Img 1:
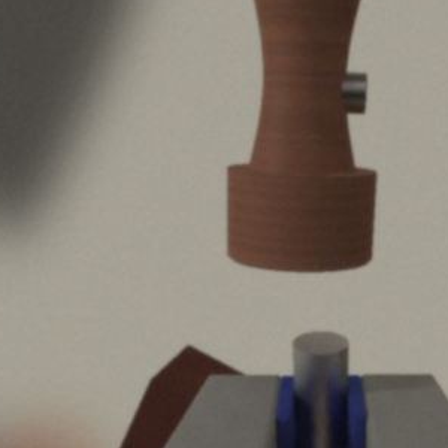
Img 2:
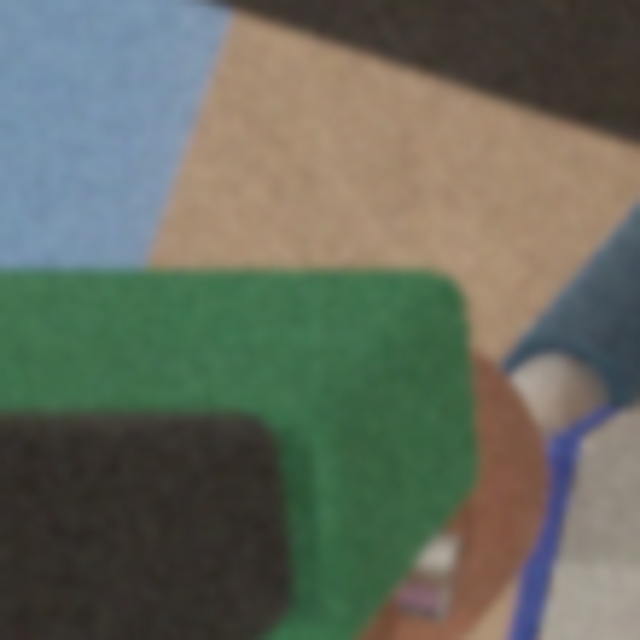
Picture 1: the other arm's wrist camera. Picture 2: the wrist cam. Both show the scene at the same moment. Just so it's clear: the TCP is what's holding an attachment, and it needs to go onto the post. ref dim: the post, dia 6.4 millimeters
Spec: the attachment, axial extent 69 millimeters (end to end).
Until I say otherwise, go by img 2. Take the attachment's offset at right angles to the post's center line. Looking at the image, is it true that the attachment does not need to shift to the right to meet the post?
No
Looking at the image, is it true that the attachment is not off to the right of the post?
Yes
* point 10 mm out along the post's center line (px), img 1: [320, 258]
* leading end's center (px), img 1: [299, 257]
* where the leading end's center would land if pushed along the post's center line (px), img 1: [300, 322]
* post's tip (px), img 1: [320, 342]
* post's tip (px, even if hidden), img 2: [453, 539]
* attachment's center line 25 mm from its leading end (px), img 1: [306, 21]
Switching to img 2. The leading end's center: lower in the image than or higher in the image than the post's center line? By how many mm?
higher, 6.2 mm
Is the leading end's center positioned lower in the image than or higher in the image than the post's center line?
higher
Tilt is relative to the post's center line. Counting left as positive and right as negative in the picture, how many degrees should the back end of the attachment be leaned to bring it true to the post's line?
4°
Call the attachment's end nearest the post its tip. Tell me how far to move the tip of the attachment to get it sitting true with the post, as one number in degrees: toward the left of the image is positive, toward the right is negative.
-4°
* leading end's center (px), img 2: [389, 476]
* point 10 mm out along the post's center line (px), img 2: [407, 598]
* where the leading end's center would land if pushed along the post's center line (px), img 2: [427, 432]
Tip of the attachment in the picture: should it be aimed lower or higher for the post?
higher
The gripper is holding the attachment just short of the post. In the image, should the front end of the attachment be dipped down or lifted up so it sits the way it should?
up
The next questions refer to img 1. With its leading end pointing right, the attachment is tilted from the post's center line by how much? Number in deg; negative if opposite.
-2
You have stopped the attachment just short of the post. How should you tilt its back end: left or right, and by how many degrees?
Left, 2°
